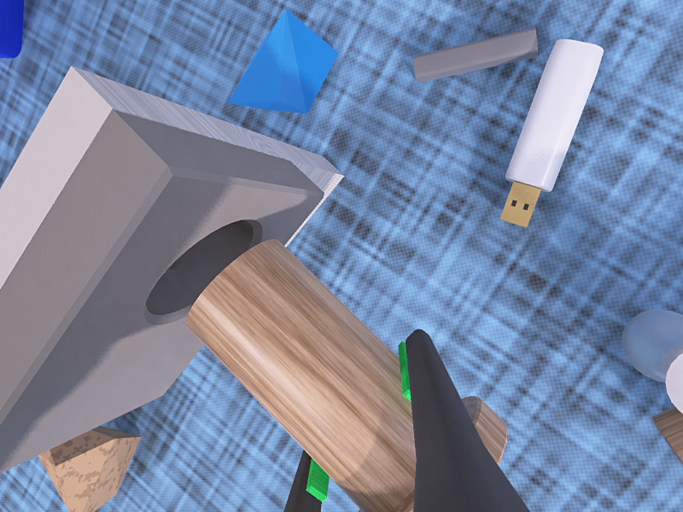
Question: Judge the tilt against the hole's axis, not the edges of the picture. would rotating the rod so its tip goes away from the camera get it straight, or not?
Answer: yes

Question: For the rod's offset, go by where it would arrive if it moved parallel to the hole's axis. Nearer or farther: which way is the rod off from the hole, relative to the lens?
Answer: Farther

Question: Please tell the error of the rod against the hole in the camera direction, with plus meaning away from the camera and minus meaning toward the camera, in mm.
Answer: +2.1 mm

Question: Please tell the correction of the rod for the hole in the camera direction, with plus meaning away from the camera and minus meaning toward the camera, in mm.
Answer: -2.1 mm

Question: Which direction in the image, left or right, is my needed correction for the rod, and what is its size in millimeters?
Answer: Left, 2.8 mm

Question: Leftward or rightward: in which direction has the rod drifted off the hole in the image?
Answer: Rightward
